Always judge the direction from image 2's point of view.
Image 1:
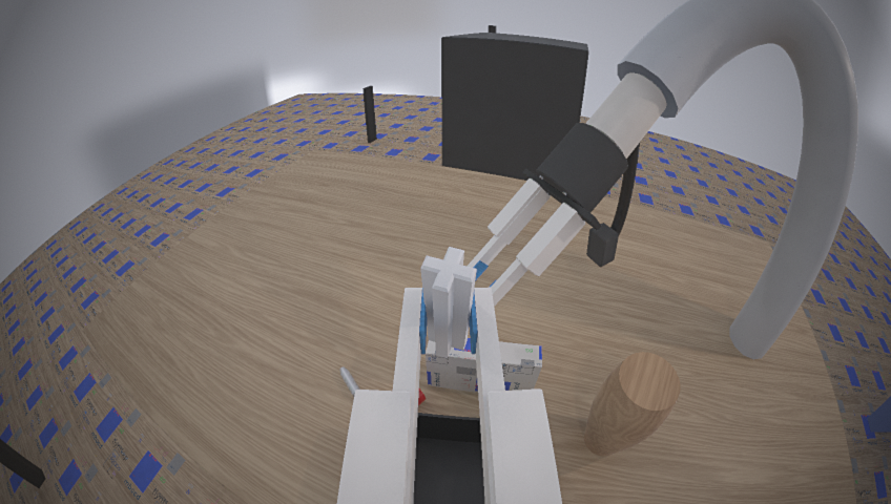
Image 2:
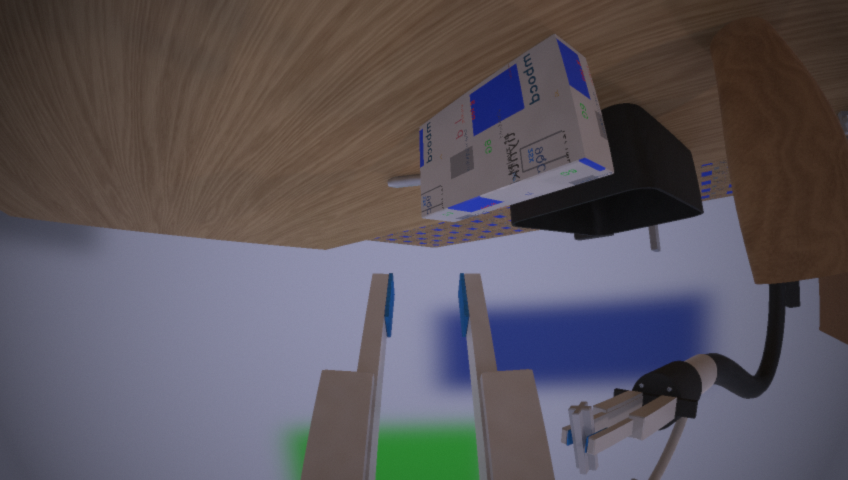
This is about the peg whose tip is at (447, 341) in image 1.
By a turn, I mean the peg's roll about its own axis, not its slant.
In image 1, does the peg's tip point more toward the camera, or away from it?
away

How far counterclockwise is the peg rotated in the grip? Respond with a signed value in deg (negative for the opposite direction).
18.2

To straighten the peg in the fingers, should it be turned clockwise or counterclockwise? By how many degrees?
clockwise, 18.2°

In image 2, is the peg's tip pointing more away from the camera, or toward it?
toward
